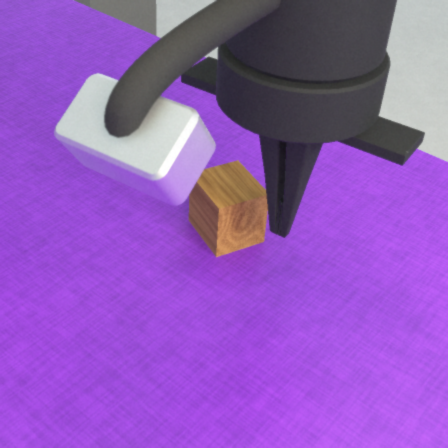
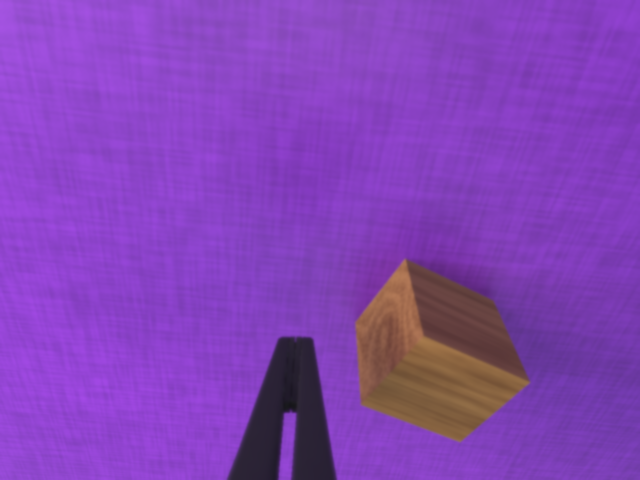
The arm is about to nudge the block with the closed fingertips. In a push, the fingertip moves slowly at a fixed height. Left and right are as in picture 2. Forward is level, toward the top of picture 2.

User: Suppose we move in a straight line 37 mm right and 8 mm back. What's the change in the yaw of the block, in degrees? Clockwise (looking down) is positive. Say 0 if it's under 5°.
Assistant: 13

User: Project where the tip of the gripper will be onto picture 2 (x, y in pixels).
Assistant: (421, 362)

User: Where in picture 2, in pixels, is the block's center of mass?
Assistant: (432, 348)

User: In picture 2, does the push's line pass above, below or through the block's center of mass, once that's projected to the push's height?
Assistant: Above it
